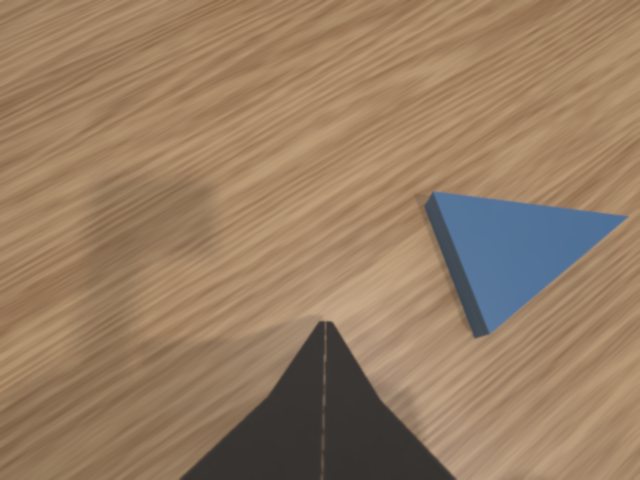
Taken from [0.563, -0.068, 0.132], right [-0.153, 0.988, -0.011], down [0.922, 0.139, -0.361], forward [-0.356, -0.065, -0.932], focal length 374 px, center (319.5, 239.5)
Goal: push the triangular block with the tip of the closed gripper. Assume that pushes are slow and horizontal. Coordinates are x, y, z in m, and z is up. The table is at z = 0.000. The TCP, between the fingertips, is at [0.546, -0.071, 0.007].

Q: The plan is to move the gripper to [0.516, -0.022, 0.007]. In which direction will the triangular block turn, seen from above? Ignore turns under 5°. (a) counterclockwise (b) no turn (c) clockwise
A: b
